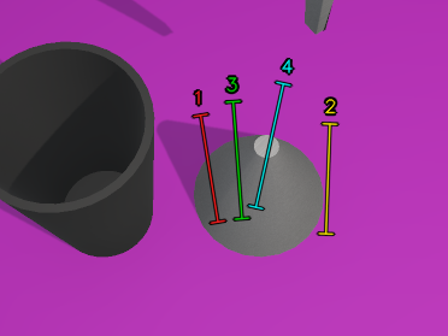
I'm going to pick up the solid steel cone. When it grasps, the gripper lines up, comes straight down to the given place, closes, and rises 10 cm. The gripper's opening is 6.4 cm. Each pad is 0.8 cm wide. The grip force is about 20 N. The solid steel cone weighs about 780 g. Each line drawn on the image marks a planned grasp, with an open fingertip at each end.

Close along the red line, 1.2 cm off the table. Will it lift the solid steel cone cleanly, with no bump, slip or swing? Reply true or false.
false
